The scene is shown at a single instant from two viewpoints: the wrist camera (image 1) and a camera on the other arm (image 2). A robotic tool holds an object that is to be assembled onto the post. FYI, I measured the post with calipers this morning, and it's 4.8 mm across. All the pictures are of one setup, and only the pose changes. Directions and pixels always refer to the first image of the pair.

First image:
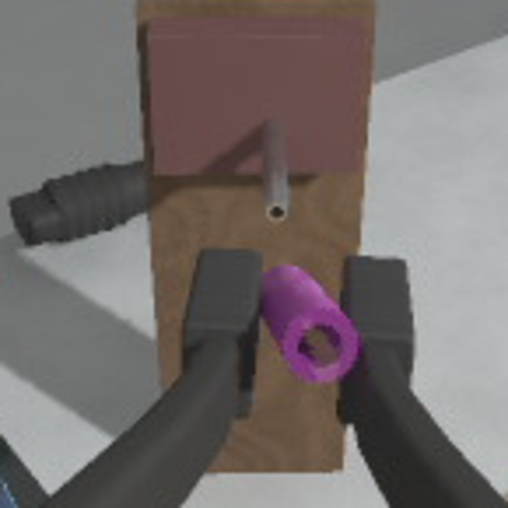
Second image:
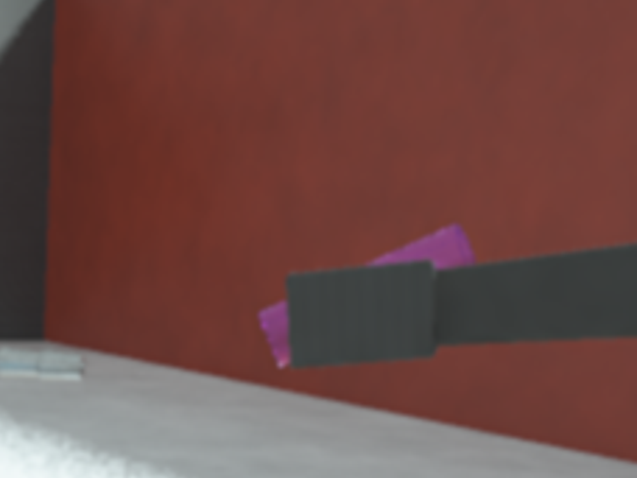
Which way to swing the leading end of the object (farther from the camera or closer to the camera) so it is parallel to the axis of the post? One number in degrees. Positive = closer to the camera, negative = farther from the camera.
27
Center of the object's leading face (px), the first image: (284, 294)
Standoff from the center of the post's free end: 0.030 m

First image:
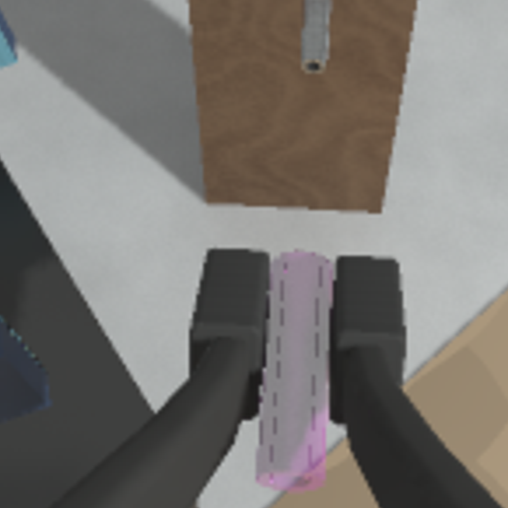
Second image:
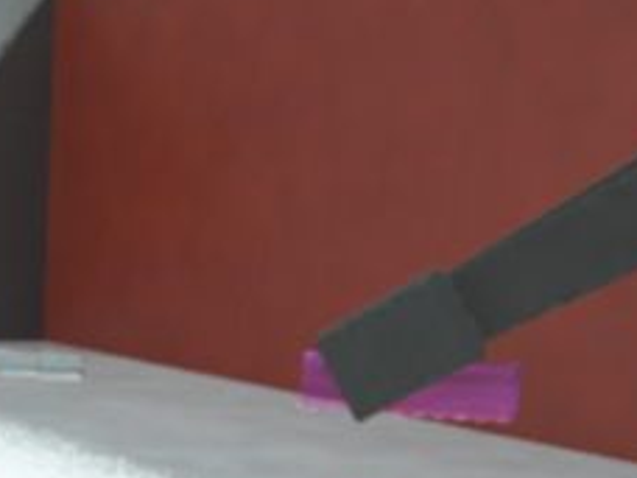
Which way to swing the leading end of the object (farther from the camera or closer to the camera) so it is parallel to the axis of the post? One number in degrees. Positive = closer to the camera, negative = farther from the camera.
0
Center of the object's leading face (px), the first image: (302, 265)
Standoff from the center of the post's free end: 0.036 m

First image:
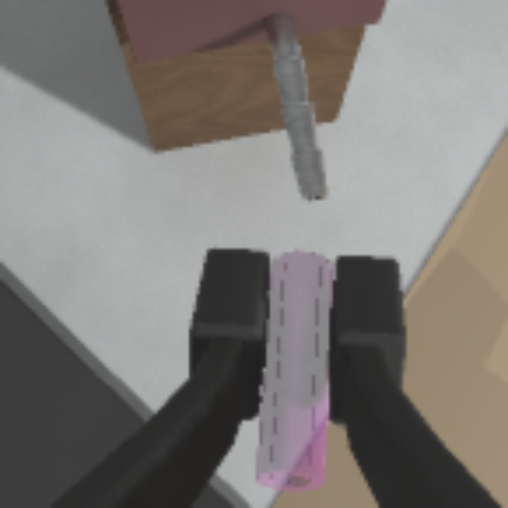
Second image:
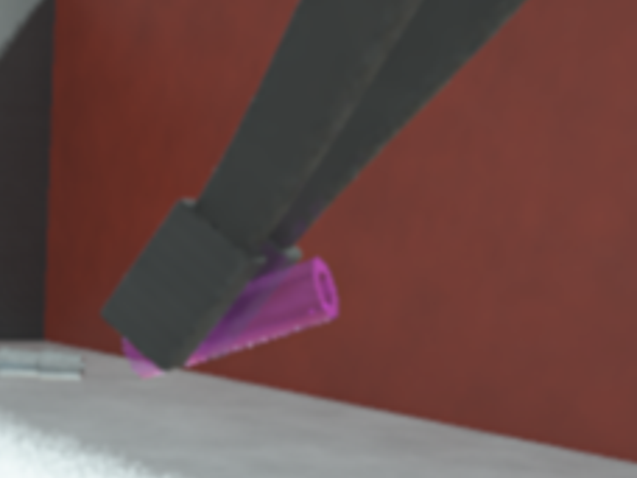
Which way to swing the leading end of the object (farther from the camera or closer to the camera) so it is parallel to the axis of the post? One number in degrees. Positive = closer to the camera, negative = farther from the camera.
22
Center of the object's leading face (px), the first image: (302, 265)
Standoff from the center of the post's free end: 0.010 m

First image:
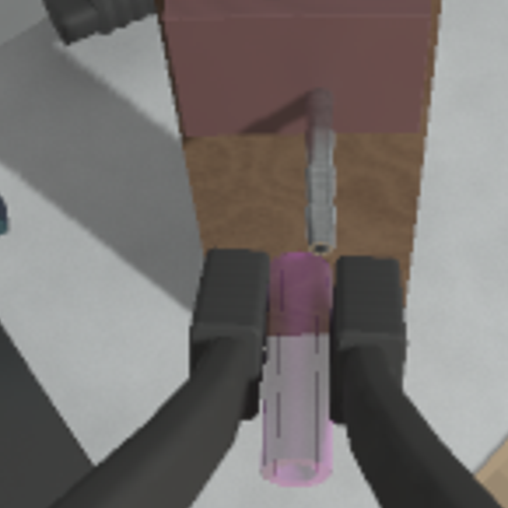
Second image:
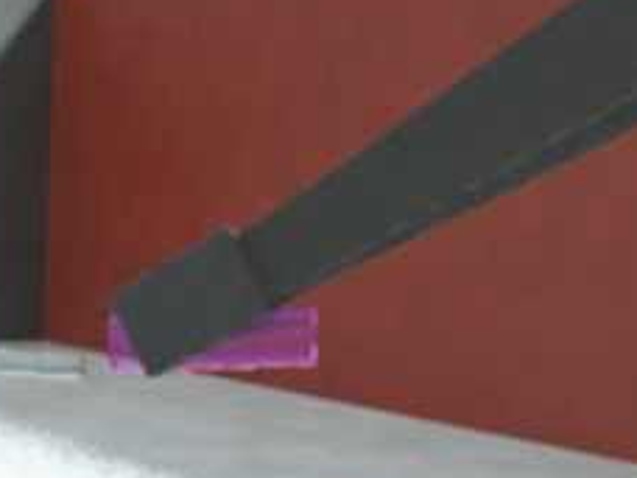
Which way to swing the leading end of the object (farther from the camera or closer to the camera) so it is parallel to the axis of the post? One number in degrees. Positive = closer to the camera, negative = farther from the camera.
6
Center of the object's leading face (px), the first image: (299, 268)
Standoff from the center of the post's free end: 0.006 m
